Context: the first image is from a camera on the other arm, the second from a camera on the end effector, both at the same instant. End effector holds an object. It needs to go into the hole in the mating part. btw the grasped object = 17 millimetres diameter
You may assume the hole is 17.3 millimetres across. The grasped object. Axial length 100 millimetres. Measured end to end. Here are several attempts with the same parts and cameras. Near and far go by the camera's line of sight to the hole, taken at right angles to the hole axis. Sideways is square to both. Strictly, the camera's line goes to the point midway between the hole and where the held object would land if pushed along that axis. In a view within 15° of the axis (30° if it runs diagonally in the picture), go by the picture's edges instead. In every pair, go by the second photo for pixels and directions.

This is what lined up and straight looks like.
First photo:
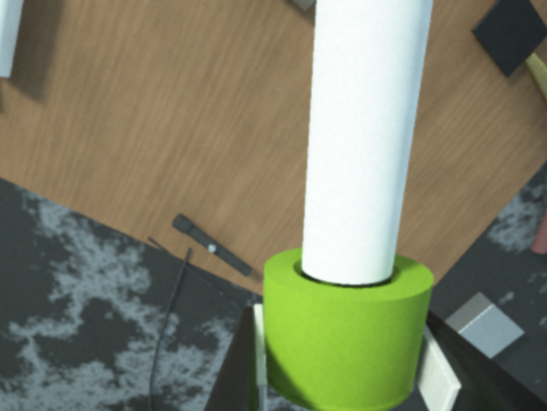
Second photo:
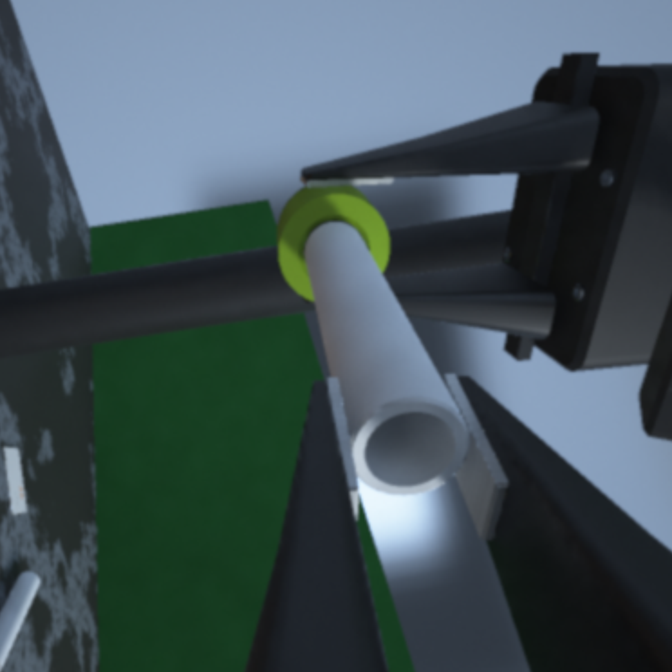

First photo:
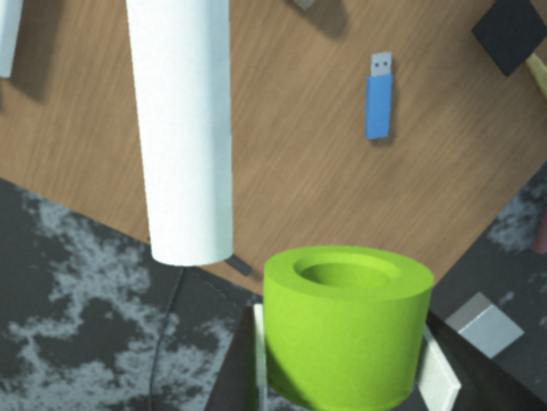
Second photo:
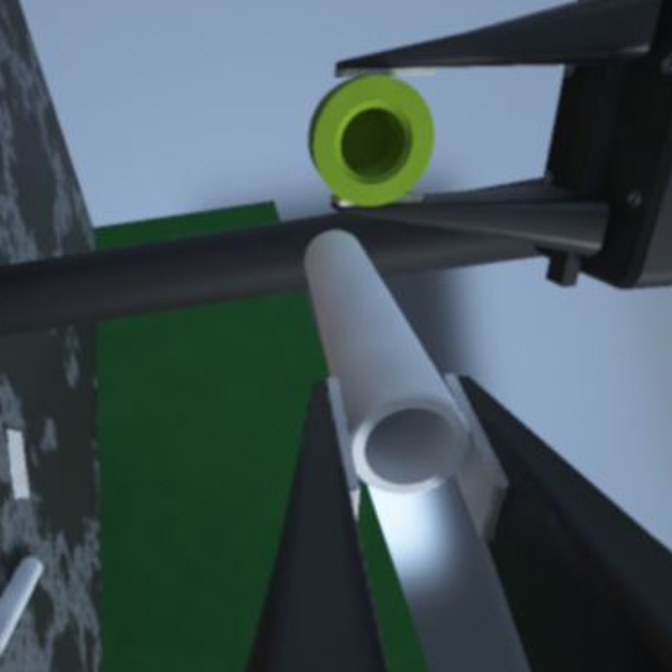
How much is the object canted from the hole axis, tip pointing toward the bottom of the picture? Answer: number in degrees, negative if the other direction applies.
0

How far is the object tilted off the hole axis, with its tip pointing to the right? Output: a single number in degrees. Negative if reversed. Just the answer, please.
0

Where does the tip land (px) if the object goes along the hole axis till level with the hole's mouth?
x=333, y=259

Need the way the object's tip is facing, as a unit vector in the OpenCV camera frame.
[0.01, -0.47, 0.88]

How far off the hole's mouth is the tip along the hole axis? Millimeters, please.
0.4 mm

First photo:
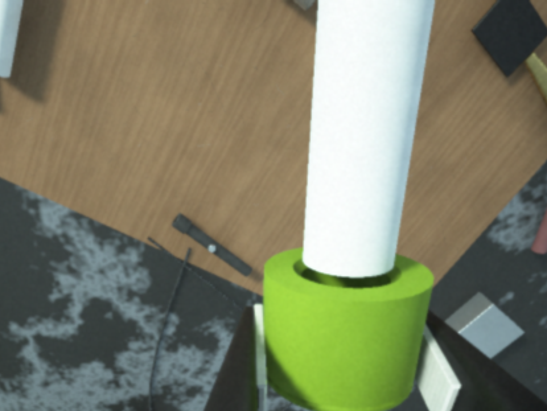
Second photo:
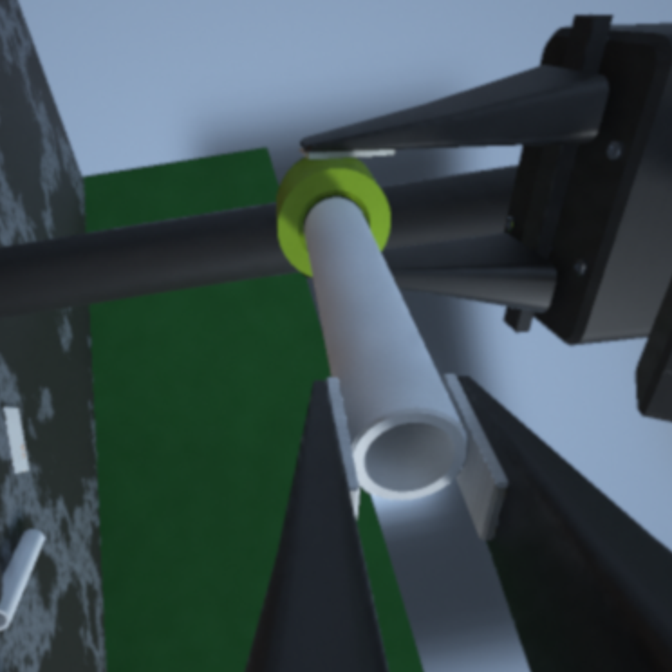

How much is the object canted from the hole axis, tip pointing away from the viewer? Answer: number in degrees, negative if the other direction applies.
0

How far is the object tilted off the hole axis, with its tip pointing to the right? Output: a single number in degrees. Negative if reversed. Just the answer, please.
0

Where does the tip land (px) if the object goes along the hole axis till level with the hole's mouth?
x=334, y=226

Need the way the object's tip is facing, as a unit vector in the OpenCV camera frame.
[0.00, -0.57, 0.82]

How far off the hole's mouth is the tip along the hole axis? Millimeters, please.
1.5 mm

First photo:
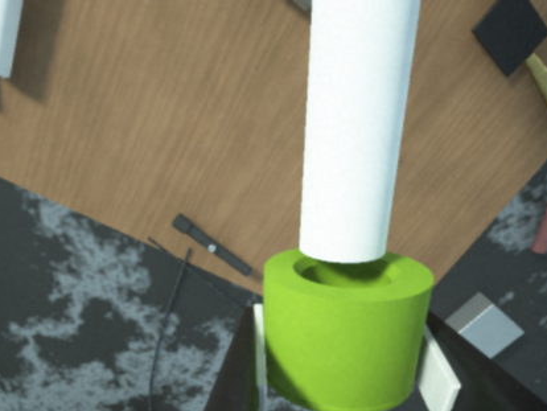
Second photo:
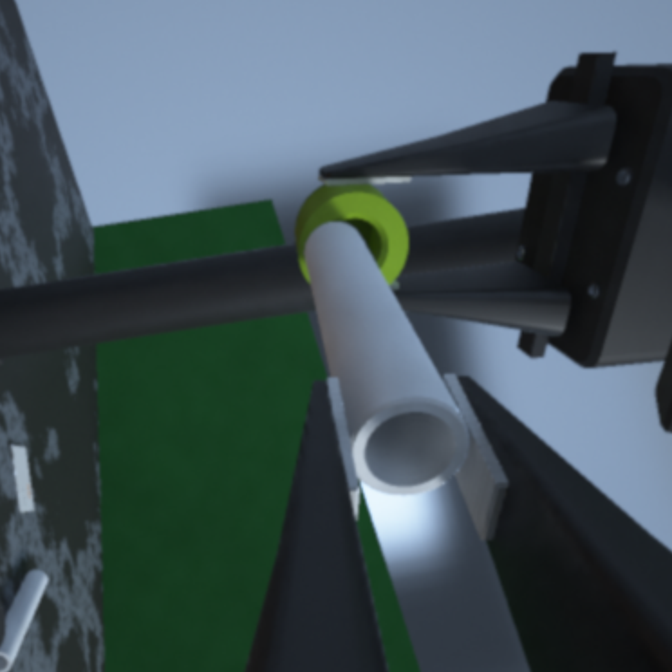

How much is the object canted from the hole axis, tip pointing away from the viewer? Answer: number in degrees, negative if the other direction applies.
0

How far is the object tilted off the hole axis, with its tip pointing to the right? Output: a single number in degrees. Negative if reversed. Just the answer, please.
0

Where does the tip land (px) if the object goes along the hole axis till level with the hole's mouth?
x=333, y=249

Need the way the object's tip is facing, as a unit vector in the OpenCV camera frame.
[0.00, -0.50, 0.87]

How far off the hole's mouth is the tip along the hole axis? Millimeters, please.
2.2 mm

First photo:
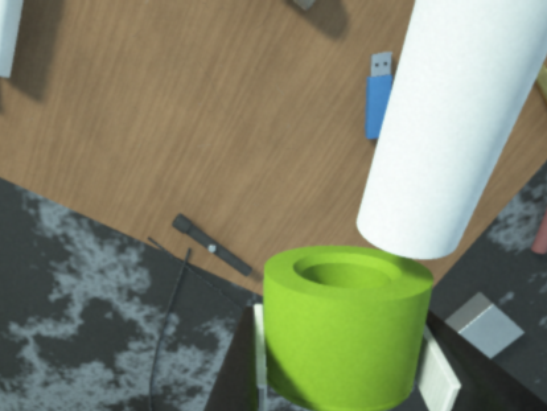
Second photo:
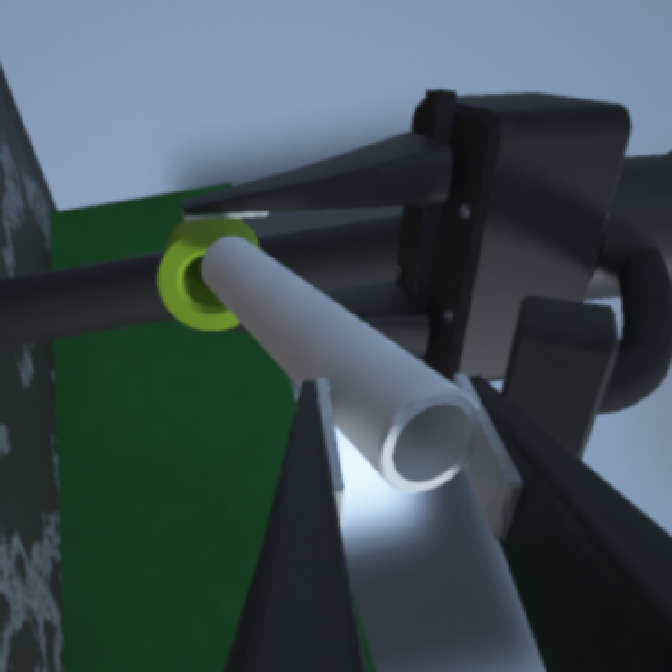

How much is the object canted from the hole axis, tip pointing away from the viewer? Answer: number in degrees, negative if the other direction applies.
6

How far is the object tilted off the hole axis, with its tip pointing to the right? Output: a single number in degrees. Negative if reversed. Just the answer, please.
-17

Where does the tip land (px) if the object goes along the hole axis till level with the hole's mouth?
x=230, y=256

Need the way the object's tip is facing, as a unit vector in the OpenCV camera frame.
[-0.33, -0.44, 0.84]

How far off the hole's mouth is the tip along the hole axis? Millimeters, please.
9.3 mm
